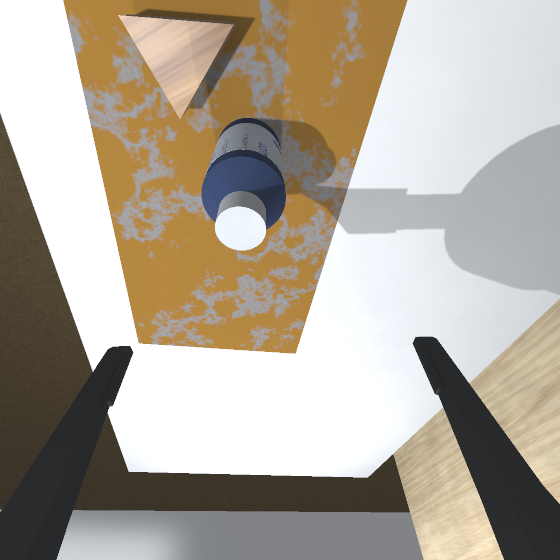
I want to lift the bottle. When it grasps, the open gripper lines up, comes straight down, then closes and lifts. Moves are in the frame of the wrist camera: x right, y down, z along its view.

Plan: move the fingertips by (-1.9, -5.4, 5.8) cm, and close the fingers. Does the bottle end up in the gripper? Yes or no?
Yes

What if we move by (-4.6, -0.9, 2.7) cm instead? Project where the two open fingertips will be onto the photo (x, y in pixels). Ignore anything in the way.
(62, 316) and (293, 309)

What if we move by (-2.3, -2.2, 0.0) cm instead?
(71, 290) and (354, 282)
